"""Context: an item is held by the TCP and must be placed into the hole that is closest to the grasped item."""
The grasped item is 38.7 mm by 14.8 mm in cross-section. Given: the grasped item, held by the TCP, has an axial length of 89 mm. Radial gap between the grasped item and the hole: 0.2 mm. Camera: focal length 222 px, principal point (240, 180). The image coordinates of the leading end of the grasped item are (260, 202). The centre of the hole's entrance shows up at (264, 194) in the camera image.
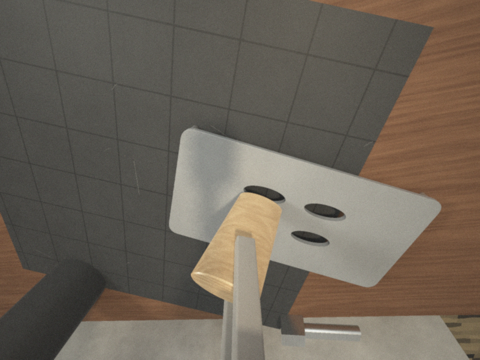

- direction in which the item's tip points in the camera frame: [0.30, -0.43, 0.85]
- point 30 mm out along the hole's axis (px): (263, 214)
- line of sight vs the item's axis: 34°
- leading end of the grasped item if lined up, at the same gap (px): (264, 200)
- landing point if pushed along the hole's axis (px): (260, 196)

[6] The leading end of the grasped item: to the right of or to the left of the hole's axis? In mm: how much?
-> 3.1 mm left

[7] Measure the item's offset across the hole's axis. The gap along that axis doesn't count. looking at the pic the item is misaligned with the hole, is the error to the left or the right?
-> to the left

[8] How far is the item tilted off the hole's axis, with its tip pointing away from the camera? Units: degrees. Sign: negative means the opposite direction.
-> 1

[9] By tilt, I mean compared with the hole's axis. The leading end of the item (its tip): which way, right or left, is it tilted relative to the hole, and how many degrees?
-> Right, 11°

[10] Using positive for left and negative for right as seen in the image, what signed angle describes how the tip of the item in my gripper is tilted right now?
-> -11°

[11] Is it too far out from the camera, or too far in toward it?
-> Too far out from the camera, 2.4 mm.

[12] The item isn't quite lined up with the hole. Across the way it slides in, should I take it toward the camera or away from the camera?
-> toward
